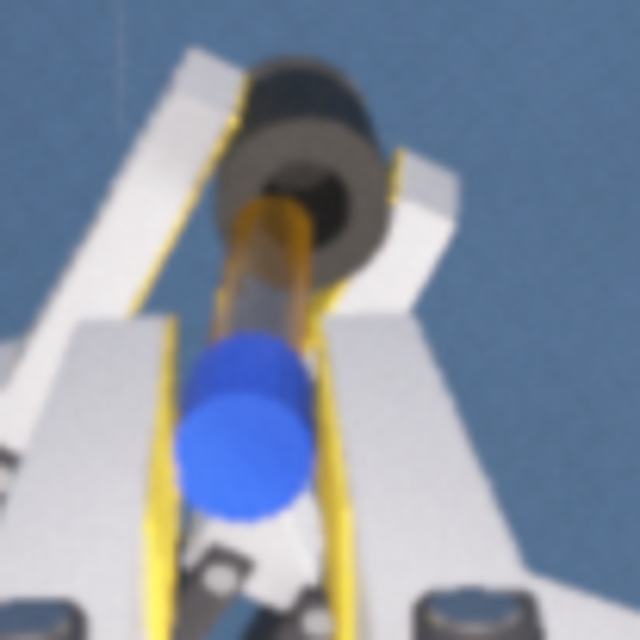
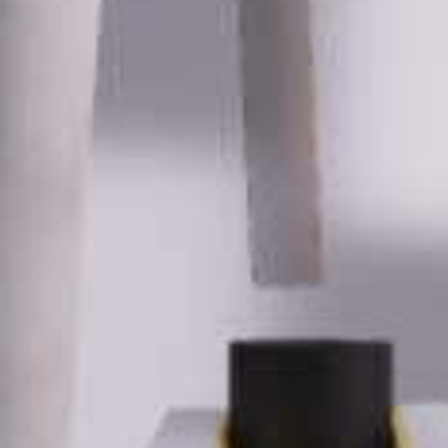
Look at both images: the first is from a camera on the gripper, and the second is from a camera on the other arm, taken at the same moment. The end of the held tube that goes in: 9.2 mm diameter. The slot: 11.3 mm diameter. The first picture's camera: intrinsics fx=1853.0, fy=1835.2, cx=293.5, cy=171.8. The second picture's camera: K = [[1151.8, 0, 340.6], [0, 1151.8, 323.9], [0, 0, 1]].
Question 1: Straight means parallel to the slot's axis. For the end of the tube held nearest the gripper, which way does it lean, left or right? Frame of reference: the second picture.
left
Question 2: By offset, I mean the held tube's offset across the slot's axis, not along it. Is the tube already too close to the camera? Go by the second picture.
Yes
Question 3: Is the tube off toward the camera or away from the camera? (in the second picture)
toward the camera
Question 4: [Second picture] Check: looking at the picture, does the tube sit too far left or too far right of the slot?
Too far left
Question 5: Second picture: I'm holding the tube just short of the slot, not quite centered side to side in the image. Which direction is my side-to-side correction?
Rightward.
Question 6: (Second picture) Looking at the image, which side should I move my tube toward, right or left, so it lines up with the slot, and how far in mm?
Right, 3 mm
